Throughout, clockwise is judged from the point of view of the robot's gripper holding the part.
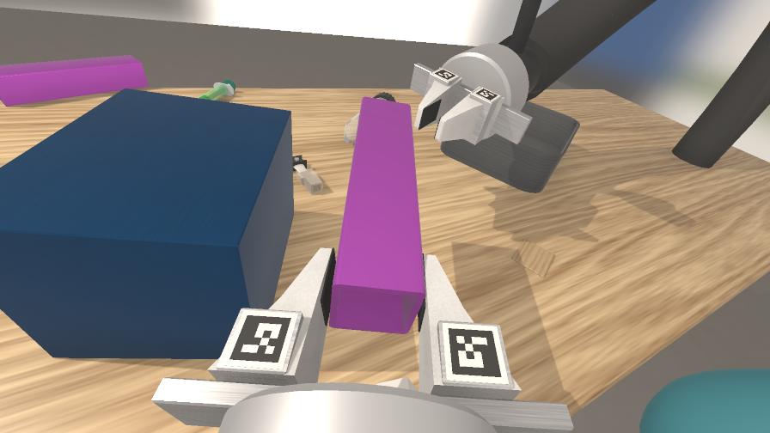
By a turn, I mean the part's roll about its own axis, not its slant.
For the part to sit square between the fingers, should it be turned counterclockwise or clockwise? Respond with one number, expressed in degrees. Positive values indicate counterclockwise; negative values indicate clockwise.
+8
